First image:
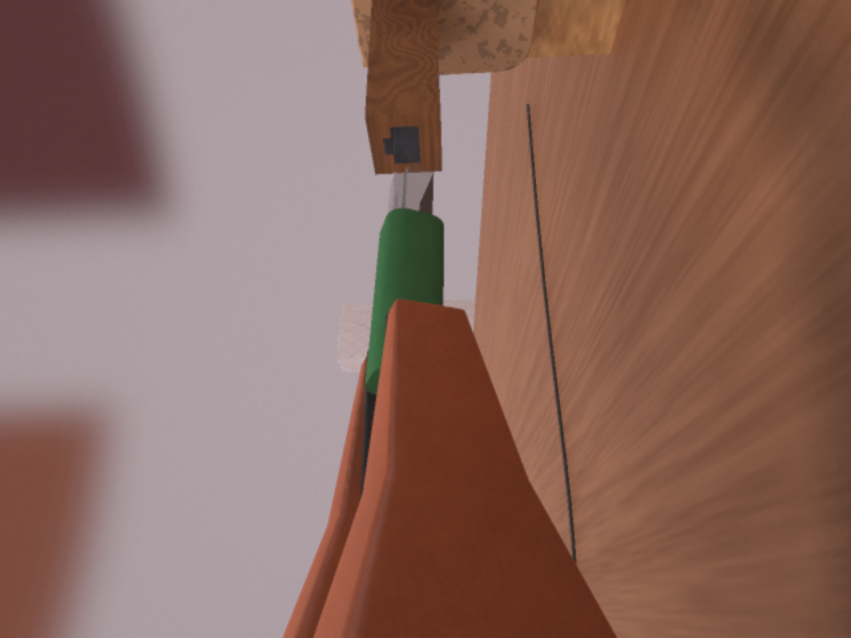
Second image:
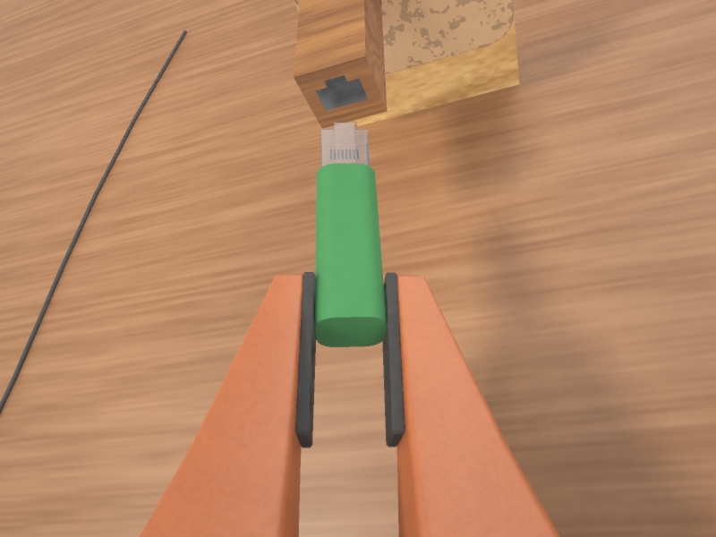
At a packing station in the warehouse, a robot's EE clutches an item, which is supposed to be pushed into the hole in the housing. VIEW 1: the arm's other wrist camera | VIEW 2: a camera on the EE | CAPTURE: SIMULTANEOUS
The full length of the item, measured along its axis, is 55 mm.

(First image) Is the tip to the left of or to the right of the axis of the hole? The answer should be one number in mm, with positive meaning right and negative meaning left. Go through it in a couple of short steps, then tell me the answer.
Tip at (413, 184), hole at (405, 145)
Gap along the axis ≈ 13.9 mm
Pushed straight in, it lands at (413, 145)
Its miss has a component of 7.7 px right
Scale that way ≈ 3.79 px/mm
Offset = 7.7 / 3.79 = 2.0 mm
So: 2.0
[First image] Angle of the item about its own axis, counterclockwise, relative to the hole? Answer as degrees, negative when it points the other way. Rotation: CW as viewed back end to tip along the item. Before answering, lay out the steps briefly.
Across its tip, its midline runs from (397, 179) to (430, 188)
Matched to the hole, that would run from (396, 184) to (431, 184)
So it's rolled about 21° clockwise
So: -21
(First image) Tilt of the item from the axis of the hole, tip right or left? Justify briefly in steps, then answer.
Tip at (413, 184)
30 mm back along its center line: (408, 281)
If it were straight, that would be at (414, 284)
The difference has a component of 6.0 px left
At about 4.53 px/mm, that's 6.0 / 4.53 = 1.3 mm
Its back end leans asin(1.3 / 30) = 2° that way, so its tip points right
So: right
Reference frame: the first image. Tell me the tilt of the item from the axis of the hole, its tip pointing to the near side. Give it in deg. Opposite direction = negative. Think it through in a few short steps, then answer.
If it were straight, the item would be seen about 46° from end-on
It's seen about 43° from end-on
Its back end leans 46 - 43 = 3° to the near side, so its tip points to the far side
So: -3
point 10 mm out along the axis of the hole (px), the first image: (405, 173)
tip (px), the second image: (344, 138)
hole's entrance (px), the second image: (342, 95)
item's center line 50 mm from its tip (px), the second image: (350, 311)
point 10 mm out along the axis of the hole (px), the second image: (341, 122)
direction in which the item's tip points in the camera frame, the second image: [-0.05, -0.84, 0.54]
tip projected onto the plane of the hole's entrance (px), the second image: (344, 100)
